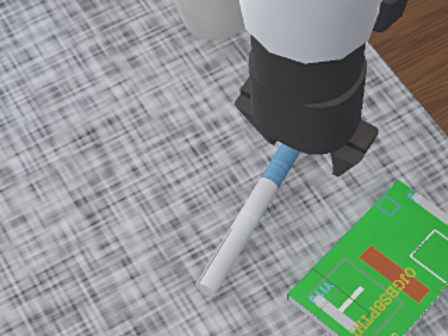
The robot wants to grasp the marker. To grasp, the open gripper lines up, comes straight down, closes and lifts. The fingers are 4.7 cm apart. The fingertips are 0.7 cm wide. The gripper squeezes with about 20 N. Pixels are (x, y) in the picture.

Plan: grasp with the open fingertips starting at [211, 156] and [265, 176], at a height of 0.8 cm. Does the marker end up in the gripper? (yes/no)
no
